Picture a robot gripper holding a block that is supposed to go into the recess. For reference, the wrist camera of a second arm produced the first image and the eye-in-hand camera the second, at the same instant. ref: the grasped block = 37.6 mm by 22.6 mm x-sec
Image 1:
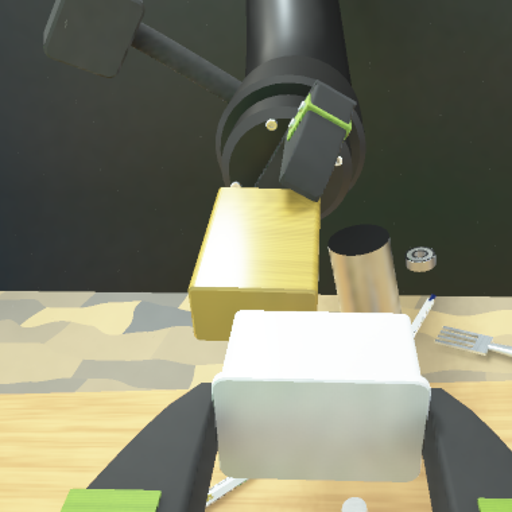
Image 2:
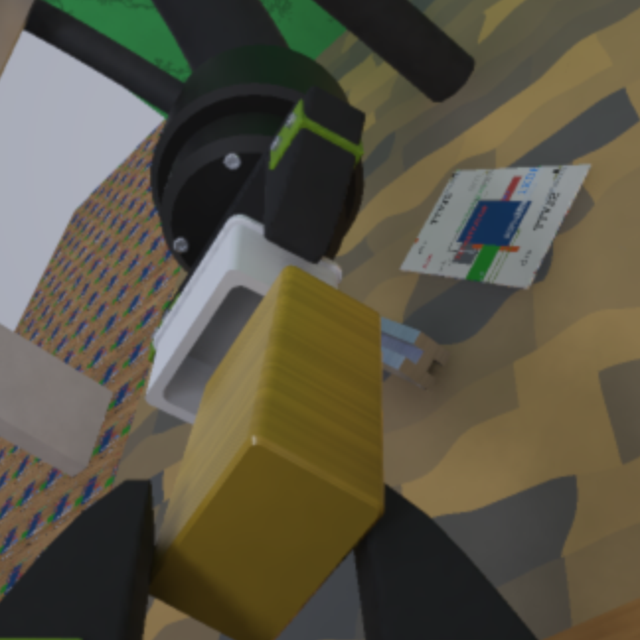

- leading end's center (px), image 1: (253, 317)
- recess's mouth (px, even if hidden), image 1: (321, 356)
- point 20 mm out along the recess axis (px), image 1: (322, 307)
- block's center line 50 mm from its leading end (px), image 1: (269, 217)
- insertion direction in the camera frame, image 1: [-0.02, 0.44, -0.90]
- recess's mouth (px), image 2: (239, 363)
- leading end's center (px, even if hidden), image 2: (290, 352)
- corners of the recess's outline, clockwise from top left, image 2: (235, 281), (326, 327), (244, 438), (158, 397)
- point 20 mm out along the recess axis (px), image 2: (234, 422)
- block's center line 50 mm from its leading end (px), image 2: (259, 538)
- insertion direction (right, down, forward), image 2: [0.06, -0.41, 0.91]
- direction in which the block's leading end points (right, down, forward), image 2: [0.15, -0.36, 0.92]
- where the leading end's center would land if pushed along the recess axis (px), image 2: (290, 306)
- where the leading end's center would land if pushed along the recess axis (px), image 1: (245, 360)
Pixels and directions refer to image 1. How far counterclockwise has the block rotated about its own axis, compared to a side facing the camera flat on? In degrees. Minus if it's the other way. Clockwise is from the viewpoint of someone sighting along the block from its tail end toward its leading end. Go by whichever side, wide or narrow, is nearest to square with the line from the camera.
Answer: -8
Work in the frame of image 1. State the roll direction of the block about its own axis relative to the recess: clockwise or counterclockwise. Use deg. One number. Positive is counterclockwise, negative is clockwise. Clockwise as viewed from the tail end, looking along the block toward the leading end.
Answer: +1
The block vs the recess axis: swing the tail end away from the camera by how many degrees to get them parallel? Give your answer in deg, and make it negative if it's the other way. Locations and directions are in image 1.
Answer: +6
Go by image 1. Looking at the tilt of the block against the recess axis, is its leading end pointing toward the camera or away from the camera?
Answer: away
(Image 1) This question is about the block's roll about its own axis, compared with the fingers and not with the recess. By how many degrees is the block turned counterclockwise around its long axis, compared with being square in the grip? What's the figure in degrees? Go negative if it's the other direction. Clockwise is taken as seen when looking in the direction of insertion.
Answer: -29
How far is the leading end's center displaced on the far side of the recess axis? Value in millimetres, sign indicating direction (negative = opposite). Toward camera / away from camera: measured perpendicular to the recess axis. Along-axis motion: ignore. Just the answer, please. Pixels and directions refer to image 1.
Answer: +3.9
